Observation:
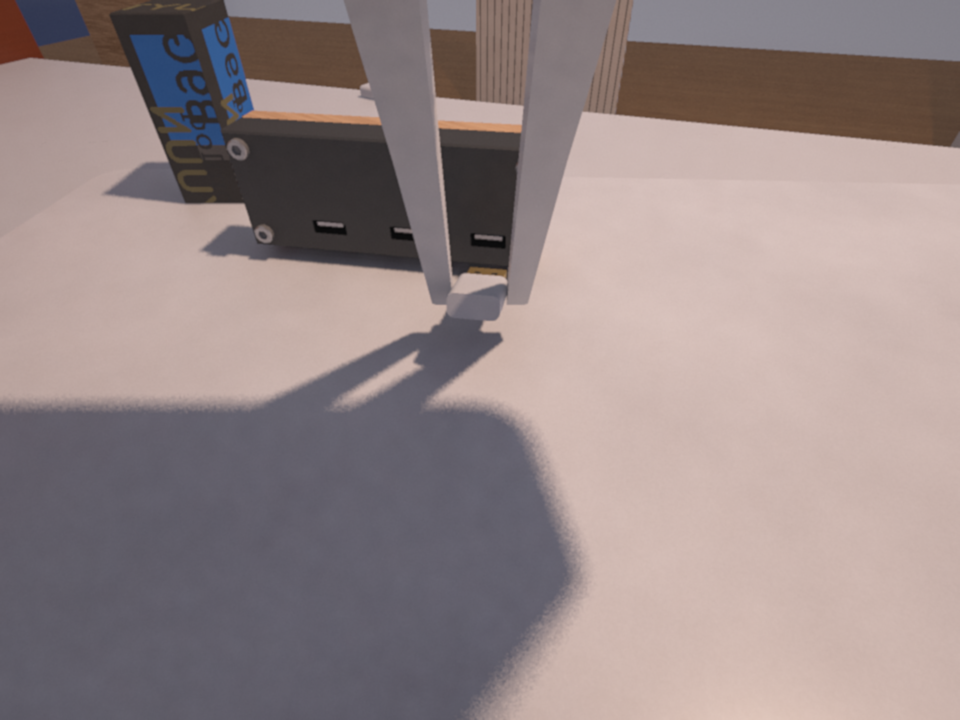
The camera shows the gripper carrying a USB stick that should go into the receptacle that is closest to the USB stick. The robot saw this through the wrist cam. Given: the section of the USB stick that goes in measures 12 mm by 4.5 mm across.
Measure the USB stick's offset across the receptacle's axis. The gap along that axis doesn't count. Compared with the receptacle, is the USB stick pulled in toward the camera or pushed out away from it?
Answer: Pushed out
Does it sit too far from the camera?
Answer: Yes.
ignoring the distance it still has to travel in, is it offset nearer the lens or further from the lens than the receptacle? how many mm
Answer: further from the lens, 1.1 mm
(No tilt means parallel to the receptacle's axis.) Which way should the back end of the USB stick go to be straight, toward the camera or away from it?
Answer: Away from the camera, by 16°.
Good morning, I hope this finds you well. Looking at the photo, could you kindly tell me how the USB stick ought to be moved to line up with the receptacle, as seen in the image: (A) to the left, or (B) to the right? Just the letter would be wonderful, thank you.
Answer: A
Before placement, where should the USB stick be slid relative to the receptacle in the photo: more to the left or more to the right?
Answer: It should be slid more to the left.
